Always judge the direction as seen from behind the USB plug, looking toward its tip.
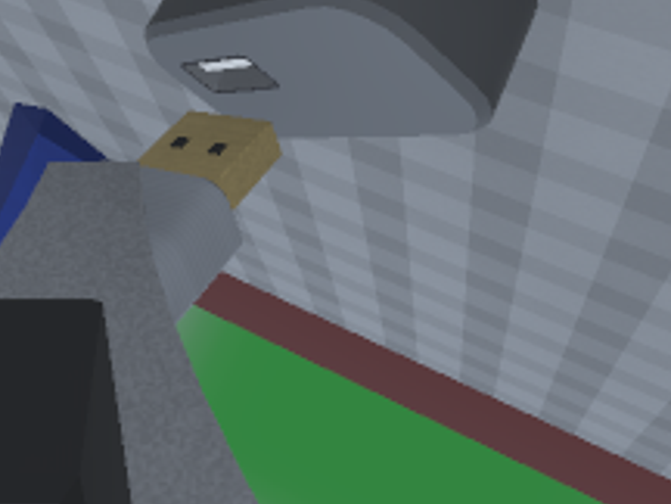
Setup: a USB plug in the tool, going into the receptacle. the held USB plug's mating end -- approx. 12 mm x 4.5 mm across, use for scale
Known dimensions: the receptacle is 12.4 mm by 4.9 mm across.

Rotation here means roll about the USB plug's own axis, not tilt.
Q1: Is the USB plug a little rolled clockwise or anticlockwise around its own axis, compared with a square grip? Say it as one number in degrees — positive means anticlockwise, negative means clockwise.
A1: 21
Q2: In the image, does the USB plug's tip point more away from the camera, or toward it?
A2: away
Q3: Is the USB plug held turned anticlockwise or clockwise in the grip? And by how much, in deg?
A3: anticlockwise, 21°
